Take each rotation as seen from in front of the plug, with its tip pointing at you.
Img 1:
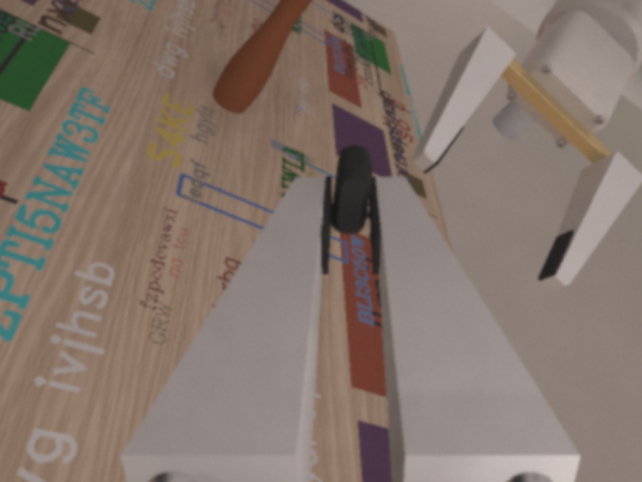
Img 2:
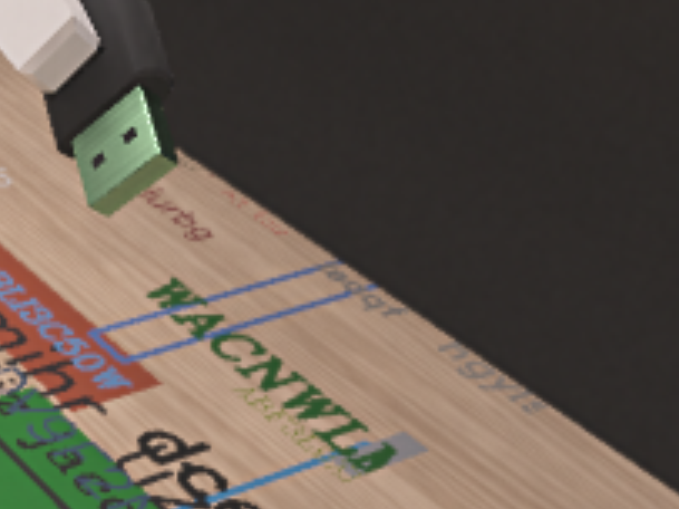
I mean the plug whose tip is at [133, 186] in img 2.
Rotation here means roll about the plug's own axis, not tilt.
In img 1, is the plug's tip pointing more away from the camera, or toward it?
away
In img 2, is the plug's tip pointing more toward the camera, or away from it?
toward
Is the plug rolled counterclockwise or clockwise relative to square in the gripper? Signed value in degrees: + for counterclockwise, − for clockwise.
7
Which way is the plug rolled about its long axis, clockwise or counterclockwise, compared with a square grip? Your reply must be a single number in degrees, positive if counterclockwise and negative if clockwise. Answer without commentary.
7
